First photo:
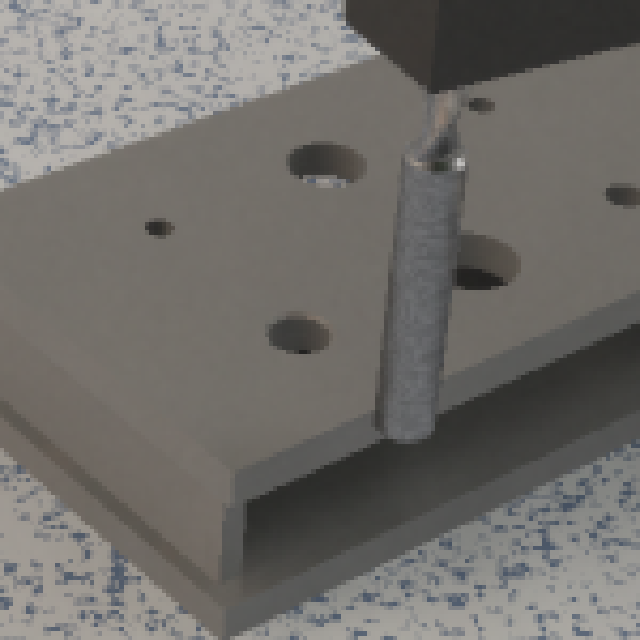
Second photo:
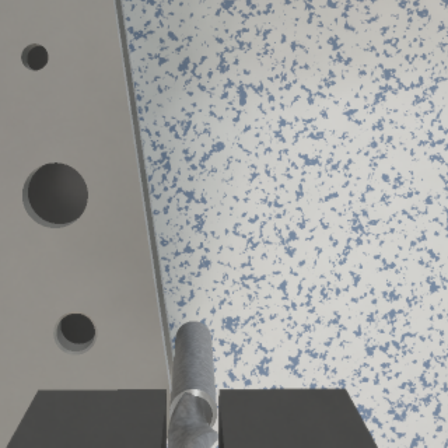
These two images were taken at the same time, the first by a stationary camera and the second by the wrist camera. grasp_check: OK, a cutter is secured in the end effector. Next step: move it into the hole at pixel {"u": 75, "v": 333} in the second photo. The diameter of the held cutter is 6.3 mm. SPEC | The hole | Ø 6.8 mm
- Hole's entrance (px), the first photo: [299, 332]
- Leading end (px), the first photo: [403, 427]
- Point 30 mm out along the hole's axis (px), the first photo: [320, 85]
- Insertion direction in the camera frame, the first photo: [-0.06, 0.78, 0.62]
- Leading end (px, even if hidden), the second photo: [193, 337]
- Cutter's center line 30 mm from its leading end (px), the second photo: [193, 407]
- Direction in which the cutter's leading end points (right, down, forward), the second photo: [-0.02, 0.00, 1.00]
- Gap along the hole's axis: 1.6 mm
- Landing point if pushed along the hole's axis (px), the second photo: [193, 335]
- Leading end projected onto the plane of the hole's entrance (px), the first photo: [402, 440]

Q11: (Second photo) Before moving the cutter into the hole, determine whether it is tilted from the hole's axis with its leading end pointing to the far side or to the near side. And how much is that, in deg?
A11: 0 degrees

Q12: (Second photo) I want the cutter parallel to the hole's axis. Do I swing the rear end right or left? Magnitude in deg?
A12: 0 degrees

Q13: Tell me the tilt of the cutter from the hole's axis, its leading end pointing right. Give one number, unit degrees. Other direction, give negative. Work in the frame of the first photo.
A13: 0
